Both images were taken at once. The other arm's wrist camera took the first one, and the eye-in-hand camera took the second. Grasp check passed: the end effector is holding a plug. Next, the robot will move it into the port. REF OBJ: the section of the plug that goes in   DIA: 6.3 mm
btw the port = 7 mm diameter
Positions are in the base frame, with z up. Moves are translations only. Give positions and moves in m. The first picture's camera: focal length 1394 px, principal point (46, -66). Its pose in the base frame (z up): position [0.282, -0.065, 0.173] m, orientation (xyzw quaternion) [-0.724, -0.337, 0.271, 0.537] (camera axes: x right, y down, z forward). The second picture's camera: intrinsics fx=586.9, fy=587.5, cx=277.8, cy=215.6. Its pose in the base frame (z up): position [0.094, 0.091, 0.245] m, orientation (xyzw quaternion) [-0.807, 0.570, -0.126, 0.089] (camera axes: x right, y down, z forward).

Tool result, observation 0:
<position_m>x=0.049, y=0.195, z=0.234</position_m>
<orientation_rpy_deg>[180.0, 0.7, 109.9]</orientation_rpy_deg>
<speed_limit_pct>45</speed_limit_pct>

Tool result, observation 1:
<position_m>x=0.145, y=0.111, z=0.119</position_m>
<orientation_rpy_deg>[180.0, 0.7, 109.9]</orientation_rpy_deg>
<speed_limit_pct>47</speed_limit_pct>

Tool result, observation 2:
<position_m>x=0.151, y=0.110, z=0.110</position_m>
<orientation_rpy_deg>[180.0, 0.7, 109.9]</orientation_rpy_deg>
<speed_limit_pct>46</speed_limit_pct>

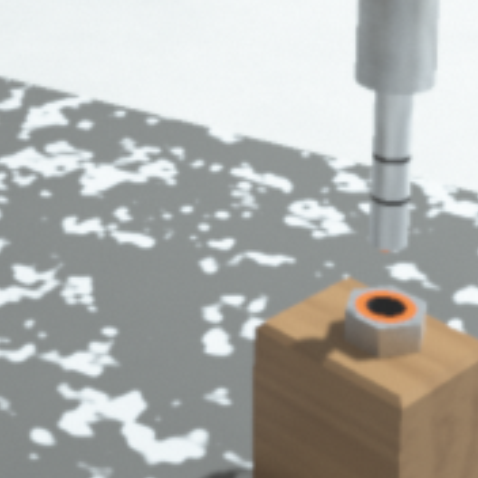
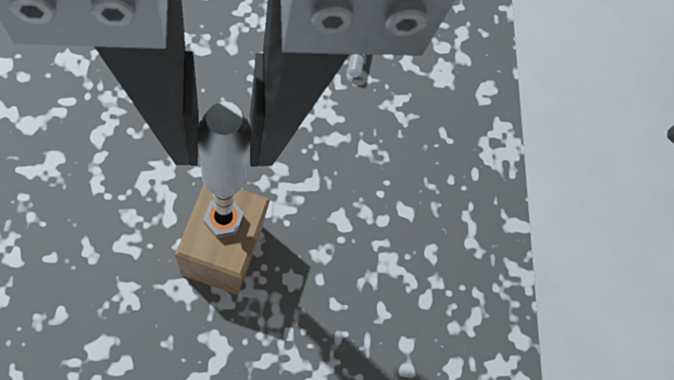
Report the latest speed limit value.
46%
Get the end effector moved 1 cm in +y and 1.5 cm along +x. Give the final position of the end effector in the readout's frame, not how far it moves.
x=0.166, y=0.120, z=0.110
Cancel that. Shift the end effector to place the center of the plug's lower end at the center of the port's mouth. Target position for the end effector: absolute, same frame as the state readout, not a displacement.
x=0.151, y=0.110, z=0.099
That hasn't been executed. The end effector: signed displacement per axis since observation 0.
x=0.102, y=-0.085, z=-0.124
